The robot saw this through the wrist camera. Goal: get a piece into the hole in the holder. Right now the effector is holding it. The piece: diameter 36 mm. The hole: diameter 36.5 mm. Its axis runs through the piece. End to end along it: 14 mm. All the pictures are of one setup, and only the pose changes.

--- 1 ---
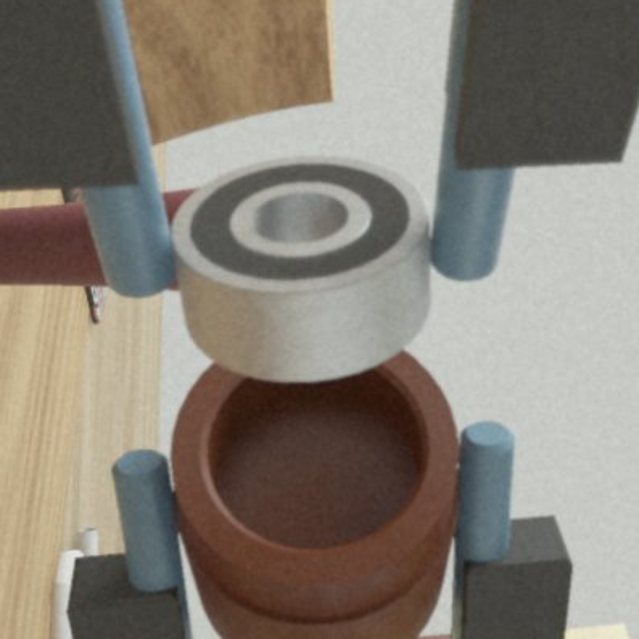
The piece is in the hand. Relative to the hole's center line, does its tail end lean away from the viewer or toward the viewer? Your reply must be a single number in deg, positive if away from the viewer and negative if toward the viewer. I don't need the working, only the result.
+20
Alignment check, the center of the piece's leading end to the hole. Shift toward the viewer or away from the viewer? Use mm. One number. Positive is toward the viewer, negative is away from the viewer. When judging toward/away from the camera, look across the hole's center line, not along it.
+5.4
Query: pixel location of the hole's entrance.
(314, 443)
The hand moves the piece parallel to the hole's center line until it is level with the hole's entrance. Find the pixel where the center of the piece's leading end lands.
(313, 415)

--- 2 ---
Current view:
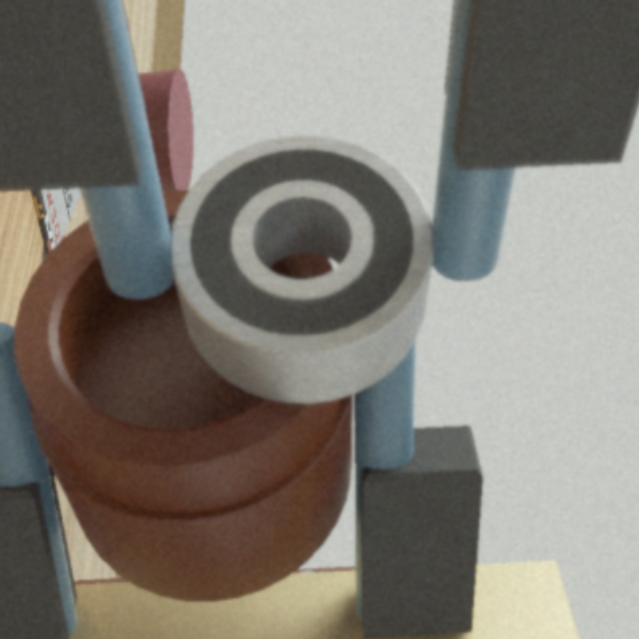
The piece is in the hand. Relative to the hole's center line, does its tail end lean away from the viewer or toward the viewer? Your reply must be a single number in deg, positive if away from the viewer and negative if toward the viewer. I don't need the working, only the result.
-4
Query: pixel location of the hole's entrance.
(180, 315)
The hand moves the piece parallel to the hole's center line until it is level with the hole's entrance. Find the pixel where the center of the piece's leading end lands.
(305, 303)

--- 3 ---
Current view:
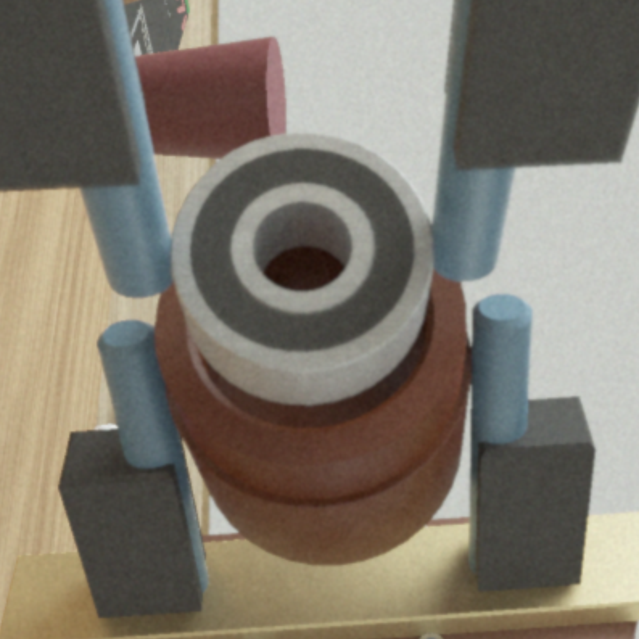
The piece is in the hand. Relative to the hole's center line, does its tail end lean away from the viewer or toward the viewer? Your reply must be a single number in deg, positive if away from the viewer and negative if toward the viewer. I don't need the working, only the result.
-6
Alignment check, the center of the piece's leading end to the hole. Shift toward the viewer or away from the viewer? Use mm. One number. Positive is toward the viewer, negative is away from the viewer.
-0.2
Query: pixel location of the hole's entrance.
(310, 315)
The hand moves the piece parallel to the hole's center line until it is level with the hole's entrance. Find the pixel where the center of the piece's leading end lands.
(310, 316)

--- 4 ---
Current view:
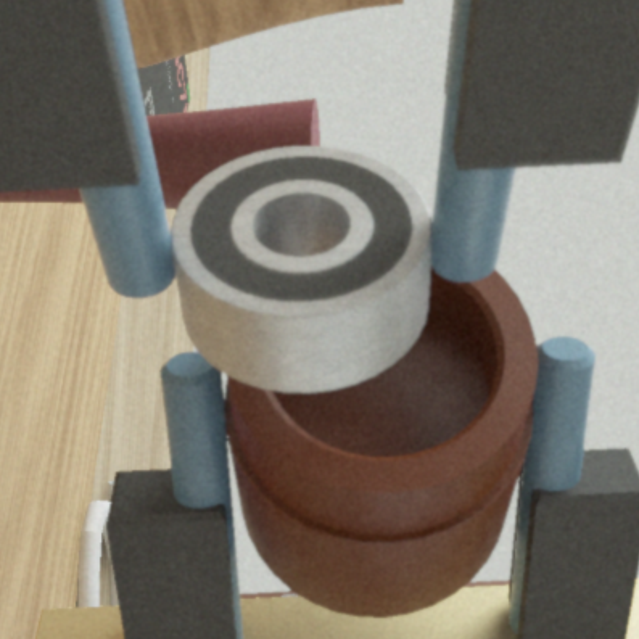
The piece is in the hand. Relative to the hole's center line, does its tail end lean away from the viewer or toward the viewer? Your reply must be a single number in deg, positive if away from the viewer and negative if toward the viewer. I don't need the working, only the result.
+11
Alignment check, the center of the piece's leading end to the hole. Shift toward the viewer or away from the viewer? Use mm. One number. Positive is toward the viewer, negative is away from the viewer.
+0.4
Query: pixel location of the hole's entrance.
(381, 347)
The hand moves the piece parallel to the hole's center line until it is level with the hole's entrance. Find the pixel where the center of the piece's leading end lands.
(307, 345)

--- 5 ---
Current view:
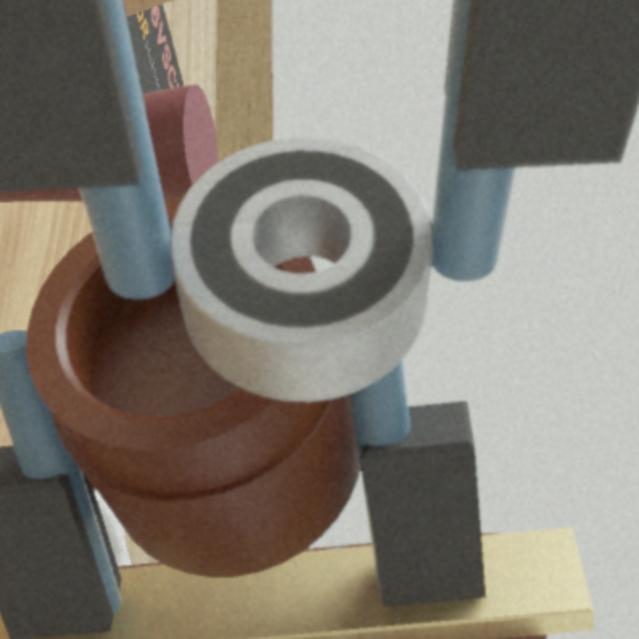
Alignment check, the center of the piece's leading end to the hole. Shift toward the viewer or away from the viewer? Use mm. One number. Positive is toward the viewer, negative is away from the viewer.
-14.2
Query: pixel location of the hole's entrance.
(173, 313)
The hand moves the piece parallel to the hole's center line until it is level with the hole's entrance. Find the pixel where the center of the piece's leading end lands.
(317, 339)
